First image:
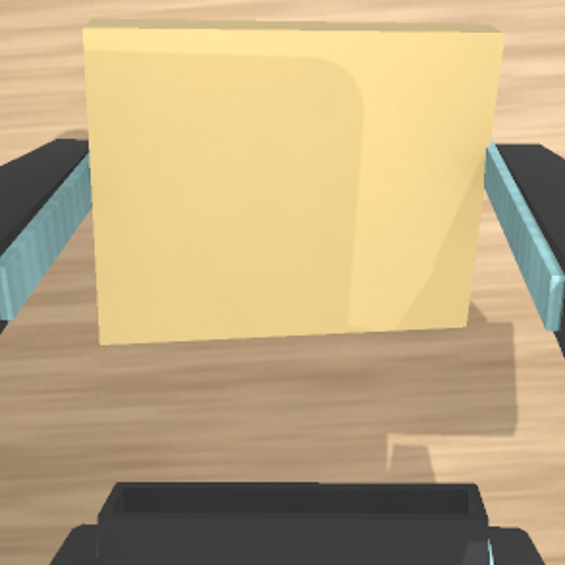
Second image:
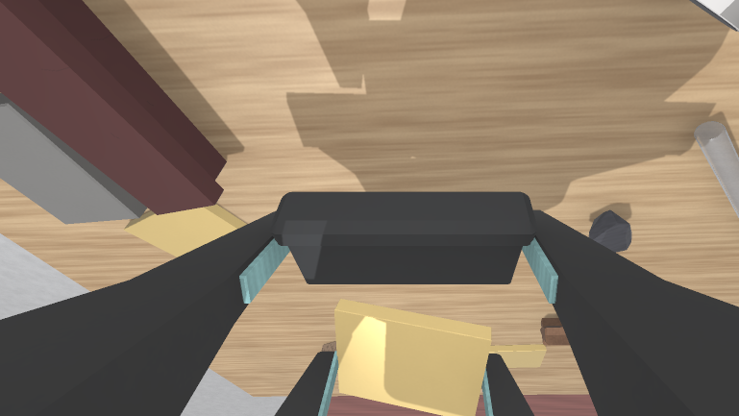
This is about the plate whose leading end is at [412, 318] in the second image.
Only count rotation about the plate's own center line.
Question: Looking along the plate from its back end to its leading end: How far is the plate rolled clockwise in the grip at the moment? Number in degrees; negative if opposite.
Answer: -9.5
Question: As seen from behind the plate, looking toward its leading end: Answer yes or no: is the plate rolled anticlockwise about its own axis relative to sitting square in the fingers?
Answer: Yes
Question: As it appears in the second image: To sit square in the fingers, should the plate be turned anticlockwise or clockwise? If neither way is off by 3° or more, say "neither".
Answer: Anticlockwise
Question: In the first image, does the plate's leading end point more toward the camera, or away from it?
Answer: Away
